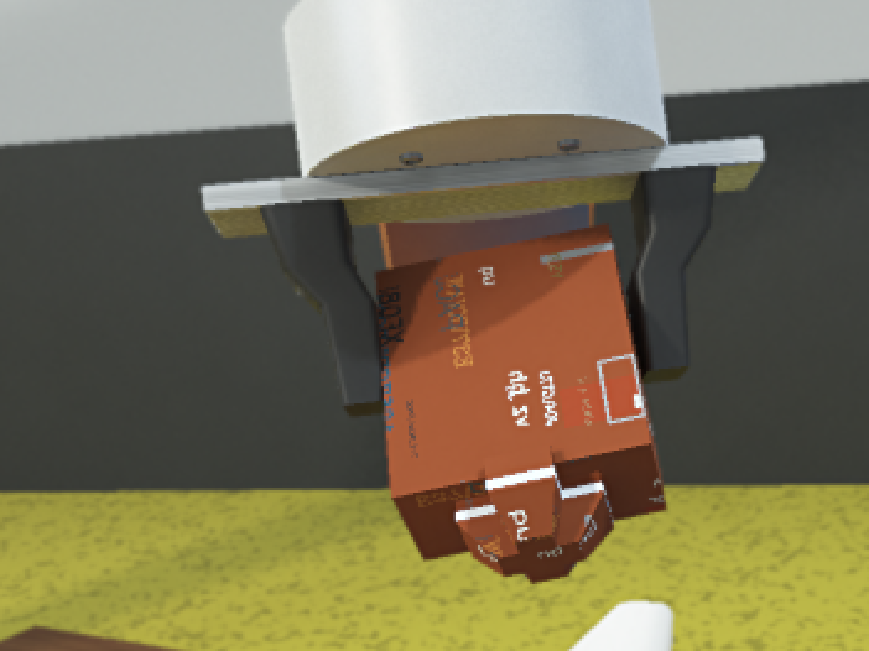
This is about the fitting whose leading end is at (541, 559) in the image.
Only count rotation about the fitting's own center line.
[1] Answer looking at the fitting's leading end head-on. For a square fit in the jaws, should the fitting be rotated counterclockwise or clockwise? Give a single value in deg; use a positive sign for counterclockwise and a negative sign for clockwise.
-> -10
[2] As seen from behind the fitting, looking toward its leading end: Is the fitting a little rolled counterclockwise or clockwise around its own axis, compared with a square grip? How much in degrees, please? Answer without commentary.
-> clockwise, 10 deg
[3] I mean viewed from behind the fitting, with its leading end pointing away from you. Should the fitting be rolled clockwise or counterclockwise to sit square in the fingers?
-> counterclockwise
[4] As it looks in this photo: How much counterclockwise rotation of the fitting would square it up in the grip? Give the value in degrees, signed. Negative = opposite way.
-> -10
